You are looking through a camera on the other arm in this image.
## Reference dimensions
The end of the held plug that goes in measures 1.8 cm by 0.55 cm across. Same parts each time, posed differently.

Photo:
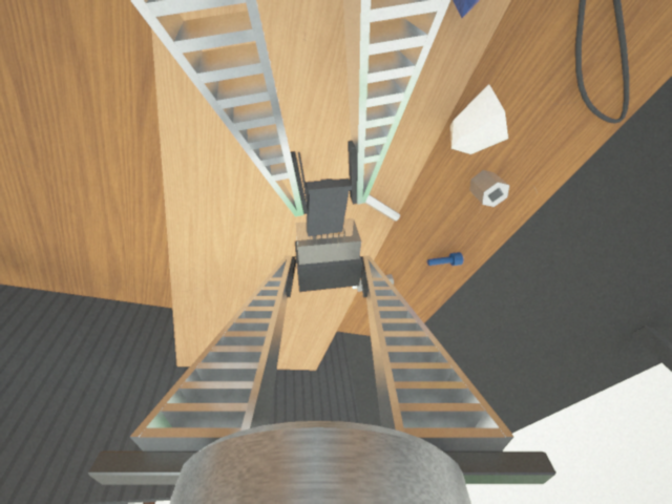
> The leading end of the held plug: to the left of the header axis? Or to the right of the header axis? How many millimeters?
left, 2 mm

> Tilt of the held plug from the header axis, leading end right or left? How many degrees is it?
left, 4.2°

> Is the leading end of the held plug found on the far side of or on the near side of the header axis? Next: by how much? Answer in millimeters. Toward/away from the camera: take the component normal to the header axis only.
near side, 2 mm

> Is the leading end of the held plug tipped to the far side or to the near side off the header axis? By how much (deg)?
far side, 4.5°

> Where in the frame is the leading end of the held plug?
(324, 231)

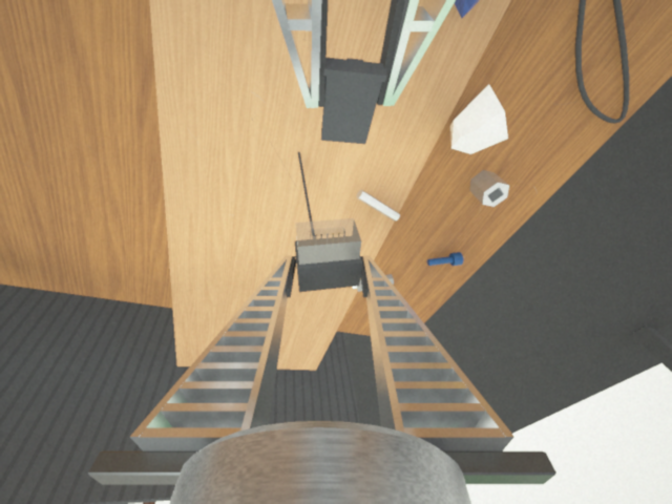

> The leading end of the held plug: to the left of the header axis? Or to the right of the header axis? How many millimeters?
right, 6 mm

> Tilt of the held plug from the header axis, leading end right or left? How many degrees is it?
left, 4.9°

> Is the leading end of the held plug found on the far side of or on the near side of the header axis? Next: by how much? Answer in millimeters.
far side, 1 mm

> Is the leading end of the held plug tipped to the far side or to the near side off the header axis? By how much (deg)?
far side, 21.0°

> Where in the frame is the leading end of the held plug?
(343, 137)

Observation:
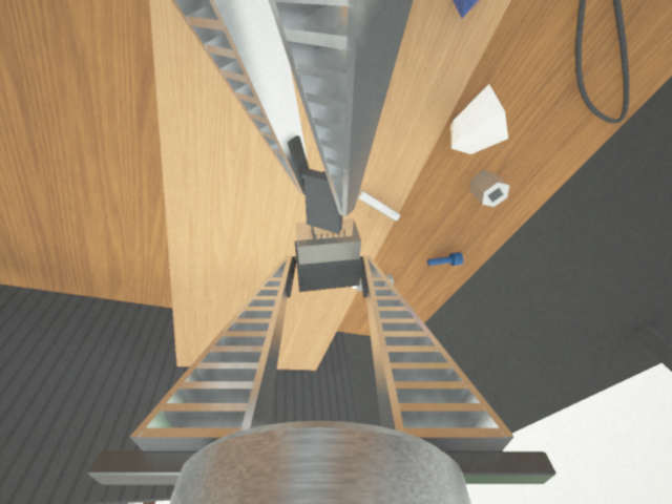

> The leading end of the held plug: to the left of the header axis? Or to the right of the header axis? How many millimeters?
left, 2 mm

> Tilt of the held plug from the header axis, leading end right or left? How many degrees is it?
left, 0.1°

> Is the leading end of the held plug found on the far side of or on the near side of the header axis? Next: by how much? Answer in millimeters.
0 mm

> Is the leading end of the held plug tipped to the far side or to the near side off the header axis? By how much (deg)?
far side, 1.3°

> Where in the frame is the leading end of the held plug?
(324, 226)

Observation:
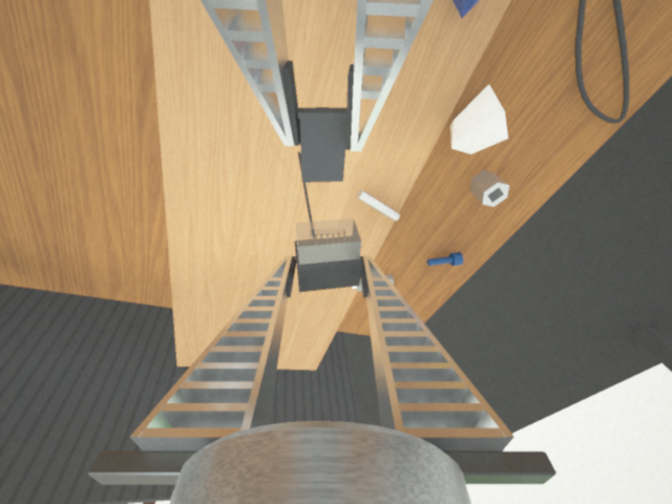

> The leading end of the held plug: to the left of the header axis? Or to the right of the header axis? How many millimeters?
left, 3 mm

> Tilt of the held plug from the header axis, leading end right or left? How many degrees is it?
left, 1.2°

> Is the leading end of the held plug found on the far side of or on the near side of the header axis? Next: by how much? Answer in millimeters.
near side, 1 mm

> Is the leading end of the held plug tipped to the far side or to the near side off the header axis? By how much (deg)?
near side, 1.1°

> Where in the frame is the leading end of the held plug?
(322, 179)
